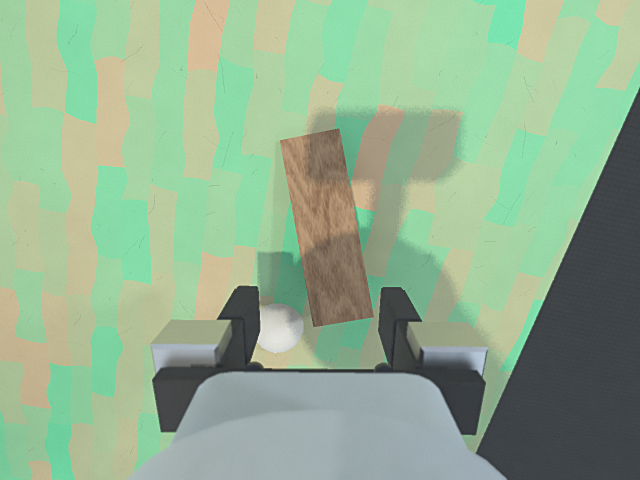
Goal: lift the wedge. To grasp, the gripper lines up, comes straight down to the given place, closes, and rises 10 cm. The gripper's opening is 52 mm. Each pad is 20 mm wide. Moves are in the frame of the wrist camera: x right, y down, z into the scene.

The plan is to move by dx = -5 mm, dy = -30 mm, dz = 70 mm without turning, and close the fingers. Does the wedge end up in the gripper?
No

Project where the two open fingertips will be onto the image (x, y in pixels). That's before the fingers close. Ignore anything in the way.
(272, 239) and (352, 240)
